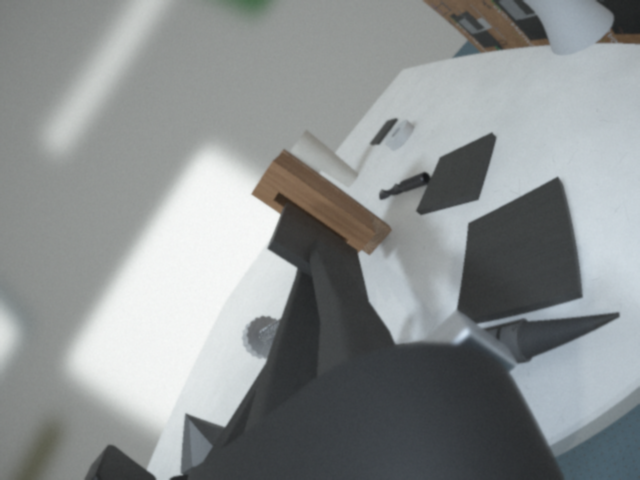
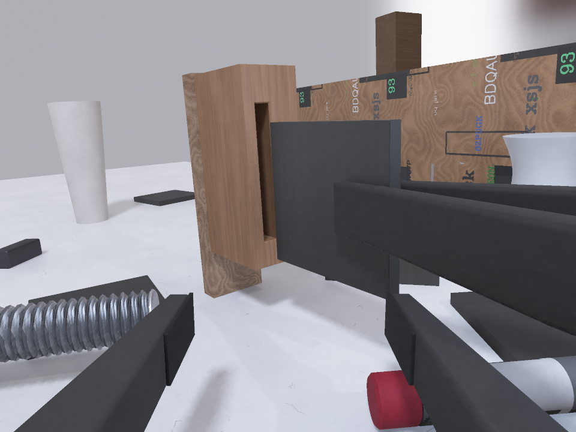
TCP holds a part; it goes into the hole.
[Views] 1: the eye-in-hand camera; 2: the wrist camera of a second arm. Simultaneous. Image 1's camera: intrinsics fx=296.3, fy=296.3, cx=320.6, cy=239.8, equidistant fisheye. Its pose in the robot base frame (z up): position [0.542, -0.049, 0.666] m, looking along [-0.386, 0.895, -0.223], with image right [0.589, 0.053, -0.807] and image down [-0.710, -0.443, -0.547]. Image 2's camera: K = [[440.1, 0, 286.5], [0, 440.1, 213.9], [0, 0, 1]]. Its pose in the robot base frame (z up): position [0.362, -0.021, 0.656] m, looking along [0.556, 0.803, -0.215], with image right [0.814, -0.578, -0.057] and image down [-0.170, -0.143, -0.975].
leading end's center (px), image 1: [321, 229]
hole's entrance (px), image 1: [311, 220]
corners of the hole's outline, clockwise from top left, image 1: [278, 192], [349, 240], [343, 247], [273, 200]
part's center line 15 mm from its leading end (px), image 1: [320, 238]
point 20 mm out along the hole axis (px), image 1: [310, 231]
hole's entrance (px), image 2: [266, 173]
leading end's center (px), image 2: [278, 192]
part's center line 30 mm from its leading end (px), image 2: [326, 200]
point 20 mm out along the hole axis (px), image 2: [294, 177]
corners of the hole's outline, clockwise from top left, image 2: [255, 103], [268, 102], [277, 238], [264, 241]
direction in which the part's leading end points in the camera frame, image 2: [-0.63, -0.15, 0.77]
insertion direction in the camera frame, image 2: [-0.61, -0.14, 0.78]
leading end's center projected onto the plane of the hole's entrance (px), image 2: [269, 190]
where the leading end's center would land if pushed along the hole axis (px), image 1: [321, 226]
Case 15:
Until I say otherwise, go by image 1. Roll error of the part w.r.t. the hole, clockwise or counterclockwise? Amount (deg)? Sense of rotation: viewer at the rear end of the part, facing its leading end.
0°
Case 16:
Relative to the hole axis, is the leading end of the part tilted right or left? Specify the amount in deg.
left, 1°
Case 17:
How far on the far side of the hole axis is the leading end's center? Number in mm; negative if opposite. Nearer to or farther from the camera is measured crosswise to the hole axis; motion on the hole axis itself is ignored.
3.1
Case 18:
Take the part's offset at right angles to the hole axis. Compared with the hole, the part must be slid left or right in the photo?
Left
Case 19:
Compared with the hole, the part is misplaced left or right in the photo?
Right
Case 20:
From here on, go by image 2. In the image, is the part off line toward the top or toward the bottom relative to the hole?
Toward the bottom
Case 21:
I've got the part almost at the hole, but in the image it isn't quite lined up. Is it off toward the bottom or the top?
bottom
